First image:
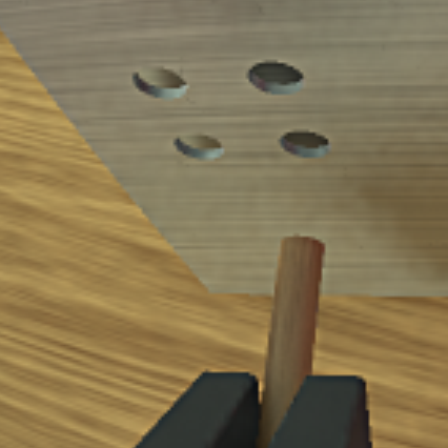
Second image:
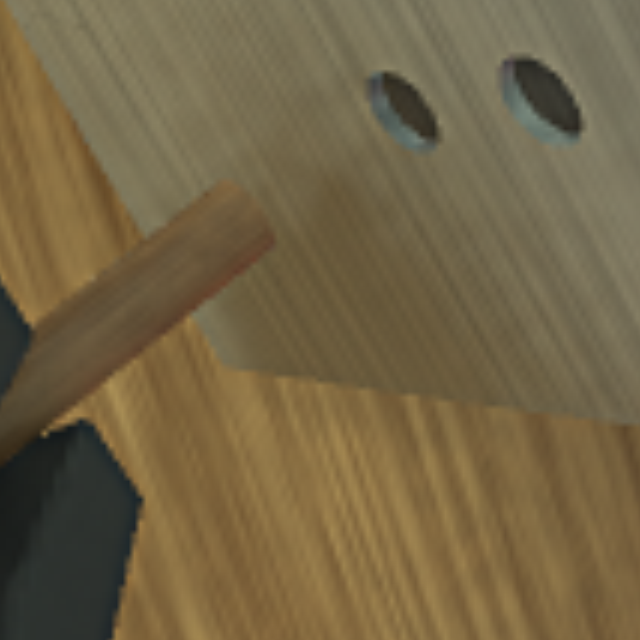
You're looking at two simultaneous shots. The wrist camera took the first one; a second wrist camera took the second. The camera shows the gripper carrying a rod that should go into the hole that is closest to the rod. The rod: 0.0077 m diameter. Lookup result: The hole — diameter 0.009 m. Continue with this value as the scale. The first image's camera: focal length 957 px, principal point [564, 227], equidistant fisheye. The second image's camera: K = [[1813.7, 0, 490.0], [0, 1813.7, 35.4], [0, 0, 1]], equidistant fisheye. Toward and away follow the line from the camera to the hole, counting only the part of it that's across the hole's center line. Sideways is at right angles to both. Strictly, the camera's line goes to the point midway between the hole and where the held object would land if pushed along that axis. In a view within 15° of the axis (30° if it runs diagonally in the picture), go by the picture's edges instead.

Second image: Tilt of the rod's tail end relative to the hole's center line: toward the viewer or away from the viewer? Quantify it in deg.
0.3° away
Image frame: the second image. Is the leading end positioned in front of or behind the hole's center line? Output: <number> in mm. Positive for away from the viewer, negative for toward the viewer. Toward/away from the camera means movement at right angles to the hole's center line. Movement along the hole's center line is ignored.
5
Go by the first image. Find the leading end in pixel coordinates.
[302, 245]
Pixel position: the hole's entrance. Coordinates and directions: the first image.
[305, 144]
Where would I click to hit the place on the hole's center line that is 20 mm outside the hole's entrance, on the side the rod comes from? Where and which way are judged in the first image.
[290, 251]
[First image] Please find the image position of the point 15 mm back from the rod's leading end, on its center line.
[292, 329]
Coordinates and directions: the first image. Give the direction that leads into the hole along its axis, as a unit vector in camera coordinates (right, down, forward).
[0.00, -0.90, 0.44]
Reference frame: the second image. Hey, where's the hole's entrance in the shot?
[402, 112]
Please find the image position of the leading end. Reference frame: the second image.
[244, 215]
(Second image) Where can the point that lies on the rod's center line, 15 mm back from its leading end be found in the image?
[120, 313]
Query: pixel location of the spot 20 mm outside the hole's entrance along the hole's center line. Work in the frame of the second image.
[245, 237]
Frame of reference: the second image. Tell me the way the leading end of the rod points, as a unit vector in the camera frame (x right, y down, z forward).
[0.66, -0.52, 0.55]
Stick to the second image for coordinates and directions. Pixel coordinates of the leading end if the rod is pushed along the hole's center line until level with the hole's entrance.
[370, 117]
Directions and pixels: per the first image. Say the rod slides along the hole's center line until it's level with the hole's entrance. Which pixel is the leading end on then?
[313, 160]
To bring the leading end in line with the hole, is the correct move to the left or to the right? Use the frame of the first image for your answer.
left
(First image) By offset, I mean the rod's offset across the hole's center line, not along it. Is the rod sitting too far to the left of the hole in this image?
No
